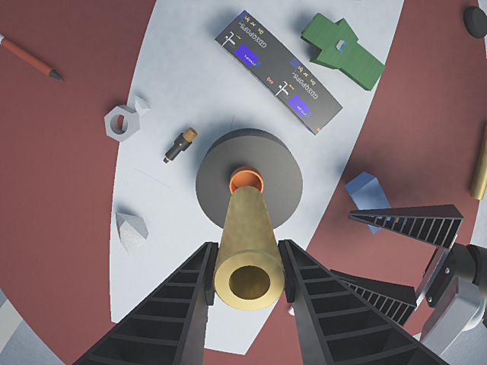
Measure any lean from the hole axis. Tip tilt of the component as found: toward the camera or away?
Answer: As found, the tip is tilted 11° away from the camera.
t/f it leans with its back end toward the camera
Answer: true
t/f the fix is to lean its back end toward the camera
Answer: false
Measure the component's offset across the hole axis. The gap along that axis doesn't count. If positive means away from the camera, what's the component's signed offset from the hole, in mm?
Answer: -6.3 mm
